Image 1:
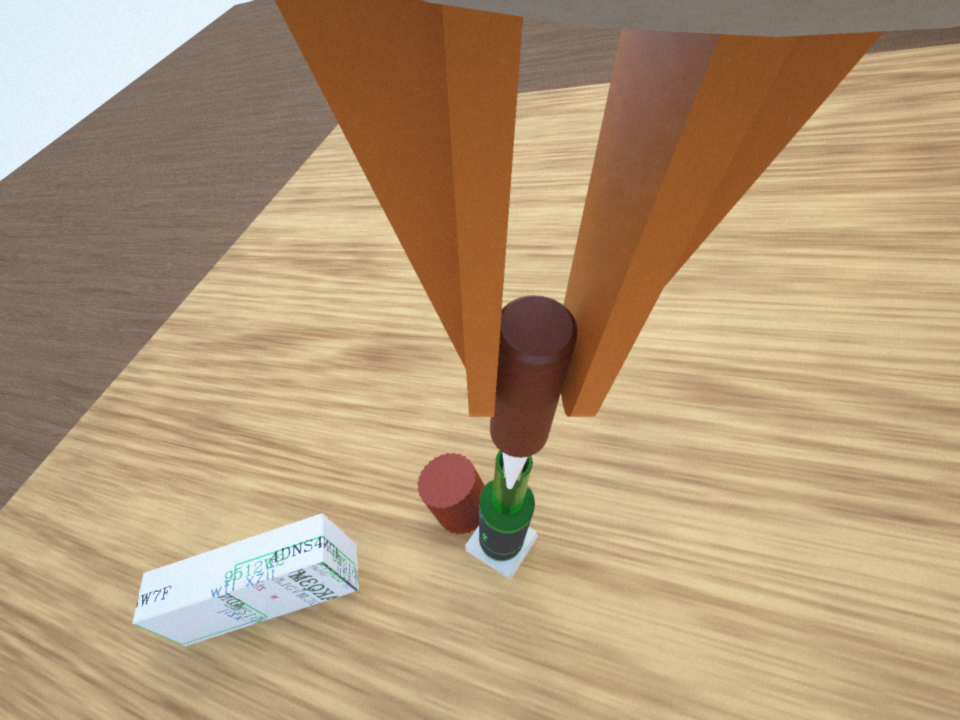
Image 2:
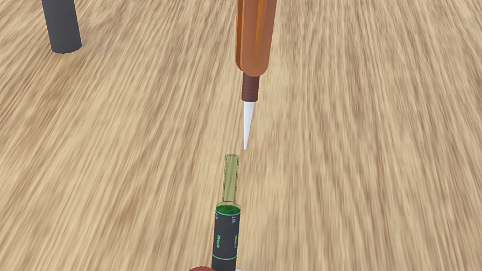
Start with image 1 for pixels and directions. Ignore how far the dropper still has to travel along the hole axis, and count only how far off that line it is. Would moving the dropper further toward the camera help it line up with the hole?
No

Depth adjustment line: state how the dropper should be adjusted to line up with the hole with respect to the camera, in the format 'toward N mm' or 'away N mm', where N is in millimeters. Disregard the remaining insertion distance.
away 10.8 mm
